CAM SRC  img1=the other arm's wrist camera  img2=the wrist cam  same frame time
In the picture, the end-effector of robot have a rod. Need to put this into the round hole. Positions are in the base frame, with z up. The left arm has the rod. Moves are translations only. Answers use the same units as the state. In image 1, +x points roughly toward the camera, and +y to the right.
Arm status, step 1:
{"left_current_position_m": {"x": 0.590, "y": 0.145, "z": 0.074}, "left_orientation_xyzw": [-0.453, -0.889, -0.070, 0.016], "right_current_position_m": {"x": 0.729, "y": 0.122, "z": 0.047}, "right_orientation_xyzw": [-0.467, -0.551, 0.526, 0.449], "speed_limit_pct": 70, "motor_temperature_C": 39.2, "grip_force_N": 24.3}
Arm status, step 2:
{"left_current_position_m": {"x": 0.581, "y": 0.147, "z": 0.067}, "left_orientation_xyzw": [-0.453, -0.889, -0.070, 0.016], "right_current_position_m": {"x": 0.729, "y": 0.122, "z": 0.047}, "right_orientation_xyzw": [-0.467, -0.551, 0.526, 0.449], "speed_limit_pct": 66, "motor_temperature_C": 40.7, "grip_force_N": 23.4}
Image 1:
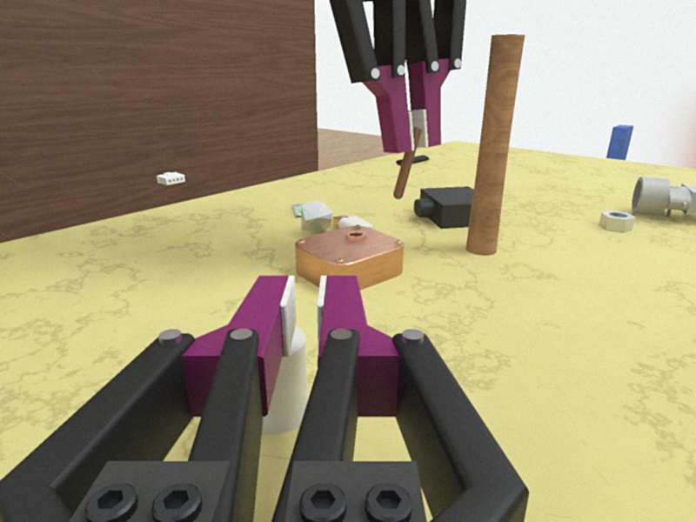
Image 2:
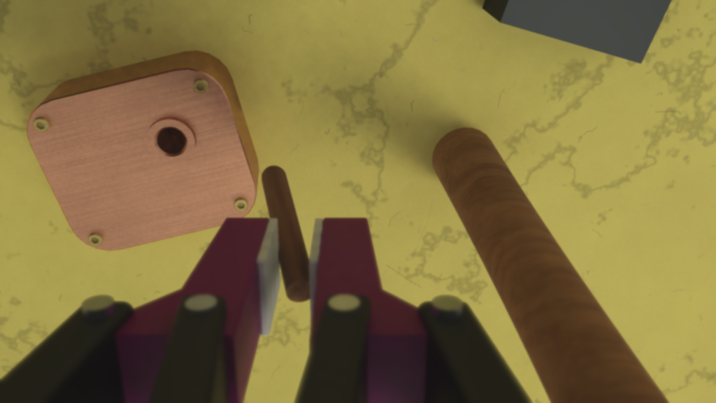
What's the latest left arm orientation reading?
[-0.453, -0.889, -0.070, 0.016]
